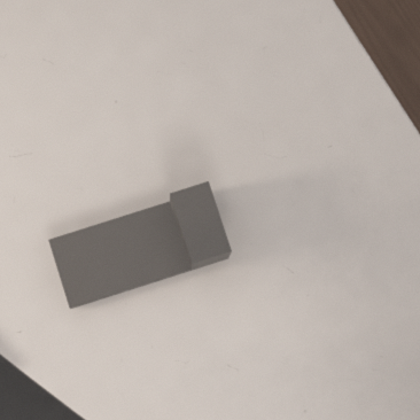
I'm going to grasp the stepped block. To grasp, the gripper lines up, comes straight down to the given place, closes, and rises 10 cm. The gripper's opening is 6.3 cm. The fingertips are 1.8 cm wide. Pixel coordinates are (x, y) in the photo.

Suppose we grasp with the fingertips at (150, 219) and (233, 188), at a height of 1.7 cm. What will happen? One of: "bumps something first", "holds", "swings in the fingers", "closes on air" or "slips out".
holds
